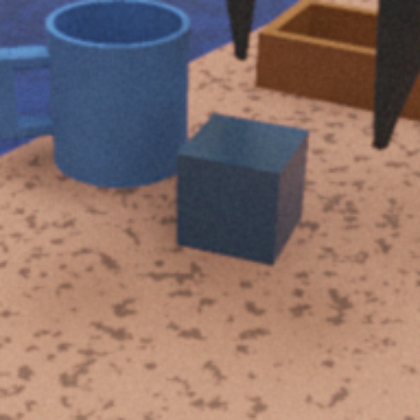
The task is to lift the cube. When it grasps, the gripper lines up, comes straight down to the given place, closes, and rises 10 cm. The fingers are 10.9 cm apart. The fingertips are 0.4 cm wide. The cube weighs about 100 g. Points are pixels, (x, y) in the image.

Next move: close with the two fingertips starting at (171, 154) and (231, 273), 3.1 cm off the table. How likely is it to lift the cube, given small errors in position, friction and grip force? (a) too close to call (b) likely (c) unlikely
c
